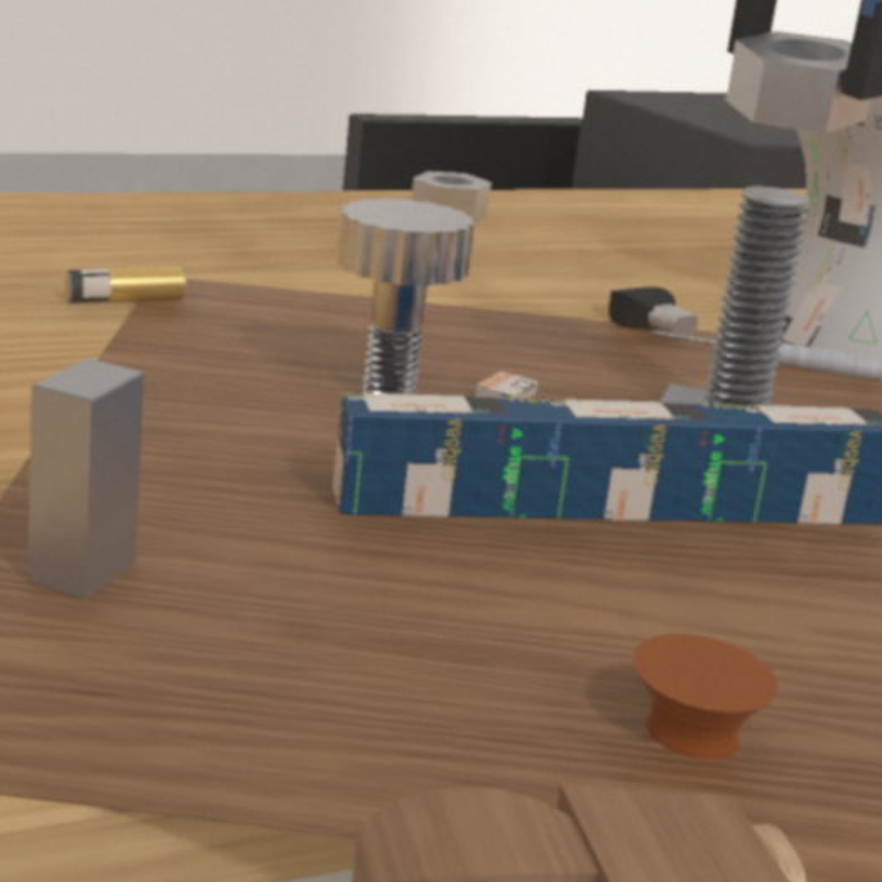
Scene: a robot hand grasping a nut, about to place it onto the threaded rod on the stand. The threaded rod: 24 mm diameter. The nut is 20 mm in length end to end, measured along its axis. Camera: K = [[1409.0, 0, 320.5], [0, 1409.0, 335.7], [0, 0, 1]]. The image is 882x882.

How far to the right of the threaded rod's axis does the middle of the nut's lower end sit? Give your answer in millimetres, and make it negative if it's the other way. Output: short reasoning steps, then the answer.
Leading end at (794, 110), threaded rod at (775, 194)
Gap along the axis ≈ 33.0 mm
Pushed straight on, it lands at (776, 209)
Its miss has a component of 2.9 px to the right
Scale that way ≈ 3.05 px/mm
Offset = 2.9 / 3.05 = 1.0 mm
So: 1.0
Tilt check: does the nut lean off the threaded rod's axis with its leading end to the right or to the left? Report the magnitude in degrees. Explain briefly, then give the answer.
Leading end at (794, 110)
20 mm back along its center line: (806, 50)
If it were straight, that would be at (806, 49)
The difference has a component of 0.7 px to the right
At about 3.26 px/mm, that's 0.7 / 3.26 = 0.2 mm
Its tail end leans asin(0.2 / 20) = 1° that way, so its leading end points to the left
So: 1° left
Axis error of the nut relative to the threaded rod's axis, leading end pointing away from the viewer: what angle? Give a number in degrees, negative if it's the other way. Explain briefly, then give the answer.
If it were straight, the nut would be seen about 82° from end-on
It's seen about 73° from end-on
Its tail end leans 82 - 73 = 9° toward the viewer, so its leading end points away from the viewer
So: 9
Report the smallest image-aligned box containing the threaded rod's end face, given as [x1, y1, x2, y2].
[744, 186, 808, 201]
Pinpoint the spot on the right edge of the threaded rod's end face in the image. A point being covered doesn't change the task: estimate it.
(808, 198)
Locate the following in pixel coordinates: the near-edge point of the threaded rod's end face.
(774, 200)
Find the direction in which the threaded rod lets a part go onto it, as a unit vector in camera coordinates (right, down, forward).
[-0.08, 0.94, 0.32]
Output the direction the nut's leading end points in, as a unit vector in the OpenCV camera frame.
[-0.04, 0.88, 0.47]
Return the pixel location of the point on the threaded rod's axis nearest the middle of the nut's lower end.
(793, 100)
